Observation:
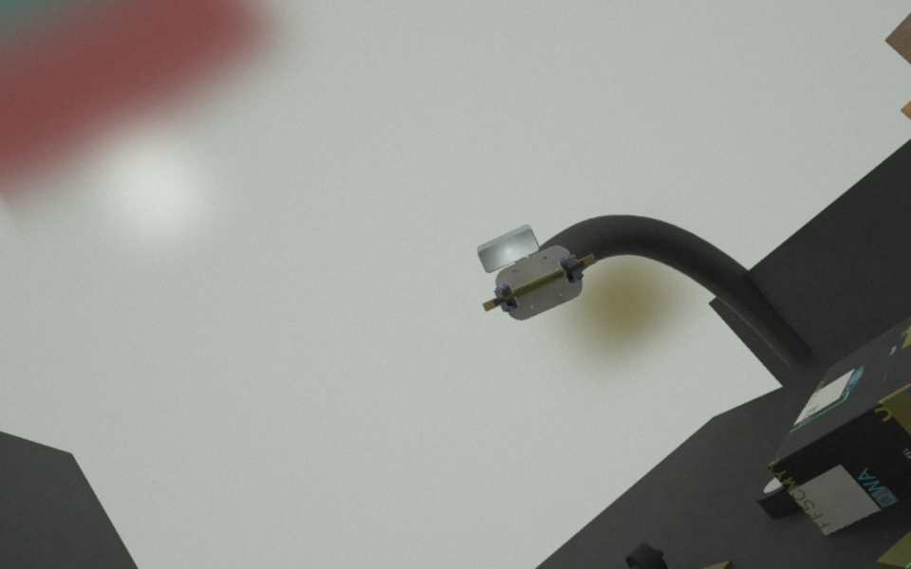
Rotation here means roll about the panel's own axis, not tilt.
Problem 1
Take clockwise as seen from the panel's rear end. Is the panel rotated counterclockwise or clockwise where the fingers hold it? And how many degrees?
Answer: 0.0 deg
